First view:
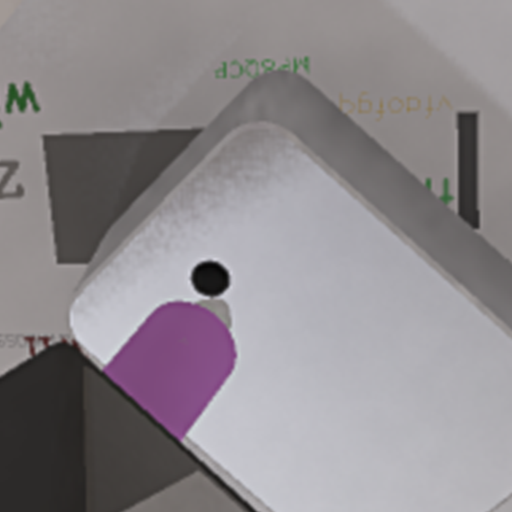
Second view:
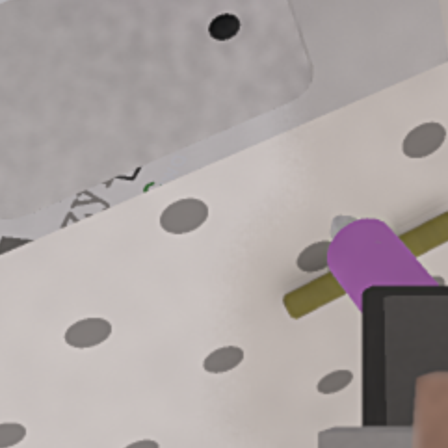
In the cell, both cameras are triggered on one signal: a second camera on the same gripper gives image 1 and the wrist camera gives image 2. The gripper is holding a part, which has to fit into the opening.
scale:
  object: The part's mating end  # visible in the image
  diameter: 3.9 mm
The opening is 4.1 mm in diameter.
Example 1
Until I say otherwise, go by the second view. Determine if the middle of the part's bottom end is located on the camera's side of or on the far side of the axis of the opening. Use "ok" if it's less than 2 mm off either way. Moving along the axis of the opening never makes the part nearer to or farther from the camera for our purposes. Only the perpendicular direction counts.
far side
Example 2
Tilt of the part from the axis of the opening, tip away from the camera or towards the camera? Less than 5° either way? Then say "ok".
away
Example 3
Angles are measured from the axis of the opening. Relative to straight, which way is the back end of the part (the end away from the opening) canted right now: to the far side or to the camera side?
Camera side
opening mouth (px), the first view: x=210, y=278
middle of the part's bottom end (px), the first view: x=219, y=307
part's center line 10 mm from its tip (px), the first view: x=175, y=362
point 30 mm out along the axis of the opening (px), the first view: x=166, y=401
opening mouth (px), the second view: x=224, y=27
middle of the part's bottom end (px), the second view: x=338, y=222
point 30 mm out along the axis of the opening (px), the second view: x=295, y=178
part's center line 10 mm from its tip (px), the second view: x=371, y=263
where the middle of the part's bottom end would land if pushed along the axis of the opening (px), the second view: x=265, y=73
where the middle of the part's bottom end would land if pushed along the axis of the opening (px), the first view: x=256, y=196
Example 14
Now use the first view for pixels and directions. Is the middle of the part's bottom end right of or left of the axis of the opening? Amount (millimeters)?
1.8 mm right
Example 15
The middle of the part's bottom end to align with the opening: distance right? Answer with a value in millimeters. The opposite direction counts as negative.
-1.8
